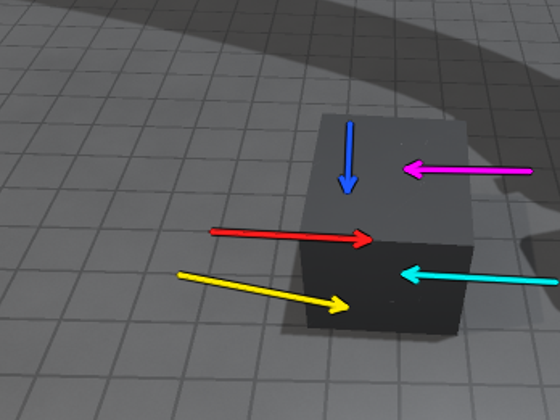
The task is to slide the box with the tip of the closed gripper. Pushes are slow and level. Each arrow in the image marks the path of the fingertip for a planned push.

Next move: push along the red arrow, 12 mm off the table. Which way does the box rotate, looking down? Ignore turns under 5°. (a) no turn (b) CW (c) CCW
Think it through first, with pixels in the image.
The push goes from (212, 231) to (368, 239).
In the image, it goes mostly right.
The center of mass is at (388, 222). Projected to the push's height, it's at (387, 240).
The push's line passes through the center of mass.
Pushing right, through the center of mass, slides it with almost no turn.
Answer: a
